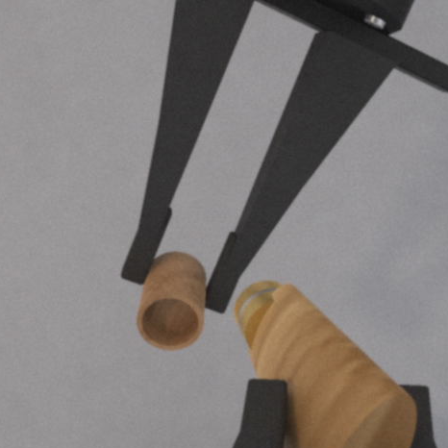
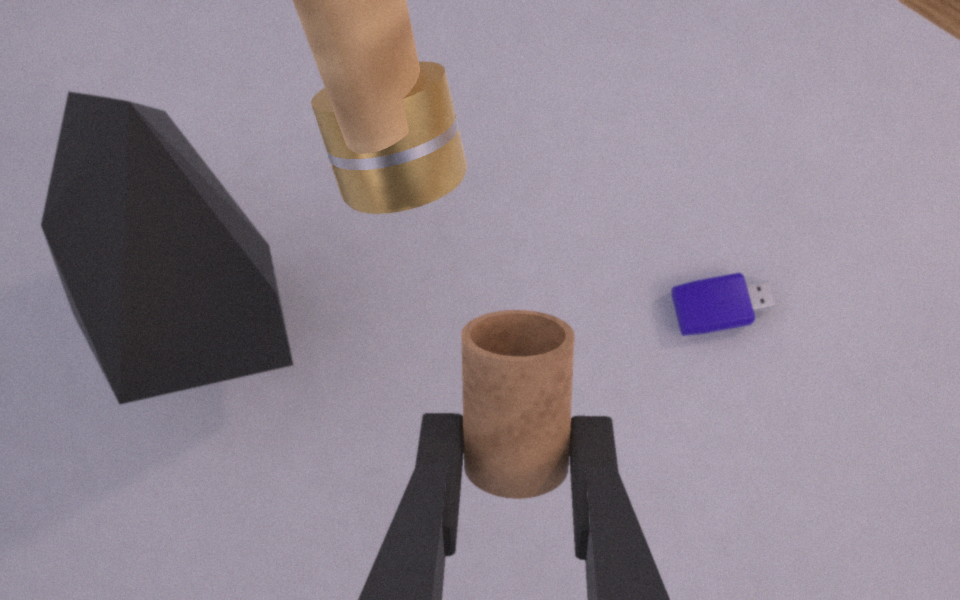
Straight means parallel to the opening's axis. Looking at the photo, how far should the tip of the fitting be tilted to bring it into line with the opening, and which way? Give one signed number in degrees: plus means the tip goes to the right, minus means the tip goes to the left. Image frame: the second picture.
-11°
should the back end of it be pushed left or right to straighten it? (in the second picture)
right
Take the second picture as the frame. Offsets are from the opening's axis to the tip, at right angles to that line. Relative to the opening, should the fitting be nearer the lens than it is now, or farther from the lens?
Farther
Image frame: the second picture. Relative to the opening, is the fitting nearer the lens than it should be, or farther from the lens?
Nearer
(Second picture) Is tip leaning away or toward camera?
away
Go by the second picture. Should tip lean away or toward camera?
toward
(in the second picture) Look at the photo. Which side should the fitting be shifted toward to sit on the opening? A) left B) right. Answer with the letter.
B
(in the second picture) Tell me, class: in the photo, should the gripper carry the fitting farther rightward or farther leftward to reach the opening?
It should carry it farther rightward.
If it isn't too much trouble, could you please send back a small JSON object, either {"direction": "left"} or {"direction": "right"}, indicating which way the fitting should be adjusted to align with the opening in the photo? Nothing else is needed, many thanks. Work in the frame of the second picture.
{"direction": "right"}
